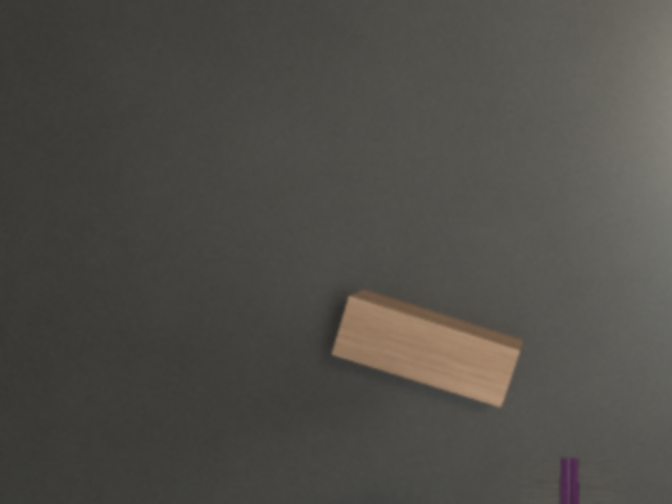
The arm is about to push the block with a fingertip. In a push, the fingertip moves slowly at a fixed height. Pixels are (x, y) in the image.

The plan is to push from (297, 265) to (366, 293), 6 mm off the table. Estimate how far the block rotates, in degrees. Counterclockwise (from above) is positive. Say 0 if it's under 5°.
0
